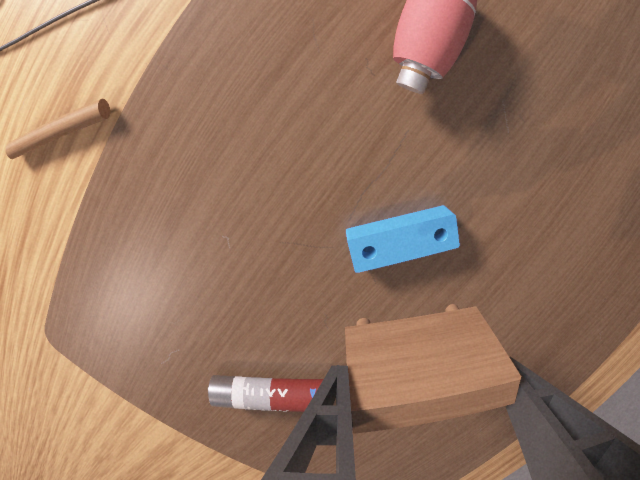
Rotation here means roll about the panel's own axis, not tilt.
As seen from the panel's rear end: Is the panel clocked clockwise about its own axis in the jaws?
no
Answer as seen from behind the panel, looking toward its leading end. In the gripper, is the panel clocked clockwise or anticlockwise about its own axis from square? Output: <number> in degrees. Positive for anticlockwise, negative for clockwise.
9
